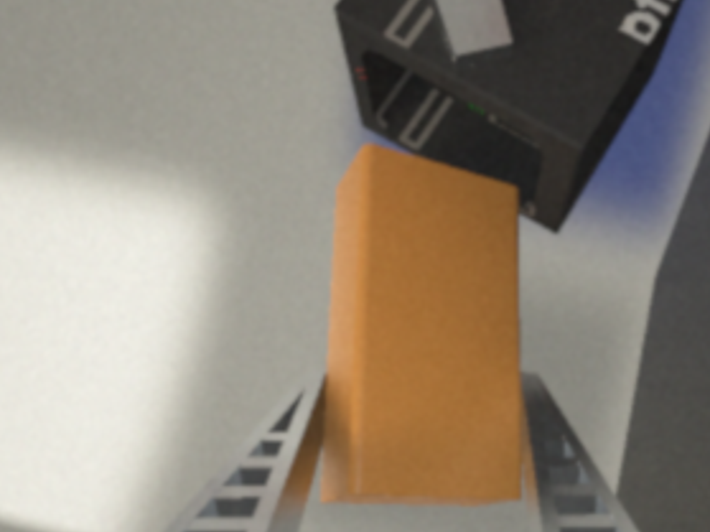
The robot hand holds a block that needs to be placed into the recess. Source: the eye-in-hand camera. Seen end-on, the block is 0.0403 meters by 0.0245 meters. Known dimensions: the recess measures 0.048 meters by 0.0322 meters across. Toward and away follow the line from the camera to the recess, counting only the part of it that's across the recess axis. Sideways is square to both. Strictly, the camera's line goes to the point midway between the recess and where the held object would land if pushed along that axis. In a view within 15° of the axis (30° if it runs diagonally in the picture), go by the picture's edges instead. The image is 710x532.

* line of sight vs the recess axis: 62°
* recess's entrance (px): [452, 136]
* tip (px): [427, 189]
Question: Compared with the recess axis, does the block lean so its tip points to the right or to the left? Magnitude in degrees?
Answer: left, 28°
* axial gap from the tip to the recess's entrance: 11.6 mm
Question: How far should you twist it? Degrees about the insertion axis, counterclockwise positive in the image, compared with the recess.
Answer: +26
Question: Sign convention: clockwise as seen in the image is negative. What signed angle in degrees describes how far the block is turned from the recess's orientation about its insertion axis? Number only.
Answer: -26
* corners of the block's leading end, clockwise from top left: [365, 140], [521, 187], [477, 227], [334, 190]
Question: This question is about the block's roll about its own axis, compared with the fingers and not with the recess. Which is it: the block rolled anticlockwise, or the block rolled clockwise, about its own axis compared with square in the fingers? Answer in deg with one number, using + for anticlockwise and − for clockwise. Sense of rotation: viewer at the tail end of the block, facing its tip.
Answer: -26
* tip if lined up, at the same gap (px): [427, 172]
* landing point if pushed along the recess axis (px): [451, 154]
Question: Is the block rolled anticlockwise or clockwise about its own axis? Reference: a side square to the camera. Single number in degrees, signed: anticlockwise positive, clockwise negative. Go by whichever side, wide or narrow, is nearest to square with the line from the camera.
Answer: -22
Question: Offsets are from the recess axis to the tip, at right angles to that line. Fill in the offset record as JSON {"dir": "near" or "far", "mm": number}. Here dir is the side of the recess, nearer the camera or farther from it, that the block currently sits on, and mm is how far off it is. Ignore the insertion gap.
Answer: {"dir": "far", "mm": 7.8}
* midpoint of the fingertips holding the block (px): [424, 393]
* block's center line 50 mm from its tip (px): [424, 381]
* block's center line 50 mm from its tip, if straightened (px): [317, 353]
